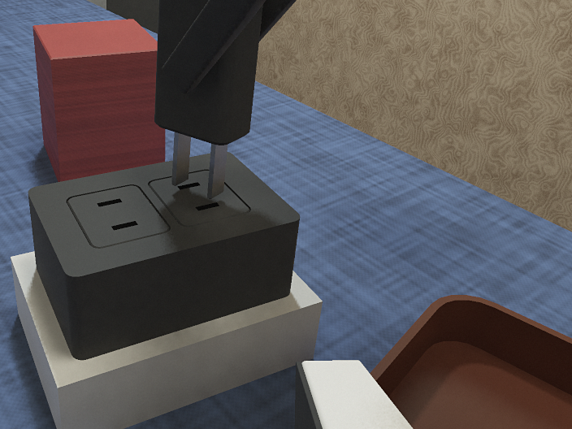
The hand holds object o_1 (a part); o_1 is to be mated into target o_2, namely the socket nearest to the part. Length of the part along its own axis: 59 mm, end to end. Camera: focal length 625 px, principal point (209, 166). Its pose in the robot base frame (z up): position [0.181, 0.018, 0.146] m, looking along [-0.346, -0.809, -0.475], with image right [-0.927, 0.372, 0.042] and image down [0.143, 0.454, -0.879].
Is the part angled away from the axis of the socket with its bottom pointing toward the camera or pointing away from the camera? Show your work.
Bottom at (197, 189)
30 mm back along its center line: (204, 90)
If it were straight, that would be at (200, 93)
The difference has a component of 3.5 px away from the camera
At about 1.36 px/mm, that's 3.5 / 1.36 = 2.6 mm
Its rear end leans asin(2.6 / 30) = 5° that way, so its bottom points toward the camera
=> Toward

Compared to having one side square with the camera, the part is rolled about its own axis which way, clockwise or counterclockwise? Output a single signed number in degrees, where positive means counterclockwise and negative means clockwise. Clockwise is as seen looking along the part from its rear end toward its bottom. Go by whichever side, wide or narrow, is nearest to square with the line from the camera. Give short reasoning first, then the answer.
Across its bottom, its midline runs from (178, 182) to (217, 196)
Square to the camera, that would run from (173, 187) to (221, 190)
So it's rolled about 34° clockwise
=> -34

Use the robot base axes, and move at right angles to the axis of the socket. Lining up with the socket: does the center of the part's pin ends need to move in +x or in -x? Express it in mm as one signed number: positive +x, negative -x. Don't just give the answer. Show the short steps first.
Move right ≈ 0.3 mm, along [-0.93, 0.38, 0.00]
Move away from the camera ≈ -0.1 mm, along [-0.38, -0.93, 0.00]
x: 0.3 × -0.93 + -0.1 × -0.38 = -0.2 mm
=> -0.2

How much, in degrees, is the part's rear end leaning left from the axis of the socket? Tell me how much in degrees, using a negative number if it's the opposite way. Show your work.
Bottom at (197, 189)
30 mm back along its center line: (204, 90)
If it were straight, that would be at (200, 93)
The difference has a component of 3.3 px right
At about 3.68 px/mm, that's 3.3 / 3.68 = 0.9 mm
Its rear end leans asin(0.9 / 30) = 2° that way, so its bottom points left
=> -2

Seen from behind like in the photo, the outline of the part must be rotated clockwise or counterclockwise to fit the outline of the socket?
clockwise

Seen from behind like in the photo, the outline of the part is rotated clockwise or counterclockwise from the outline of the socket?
counterclockwise

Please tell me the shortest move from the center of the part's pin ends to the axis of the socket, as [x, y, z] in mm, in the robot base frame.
[-0.2, 0.2, 0.0]

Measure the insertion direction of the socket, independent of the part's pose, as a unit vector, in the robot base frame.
[0.00, 0.00, -1.00]

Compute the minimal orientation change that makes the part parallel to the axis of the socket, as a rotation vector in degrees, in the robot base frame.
[-4, 3, 0]
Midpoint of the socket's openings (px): (198, 195)
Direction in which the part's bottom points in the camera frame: [-0.07, 0.92, 0.40]
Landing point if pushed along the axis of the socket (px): (197, 195)
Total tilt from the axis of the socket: 5 degrees
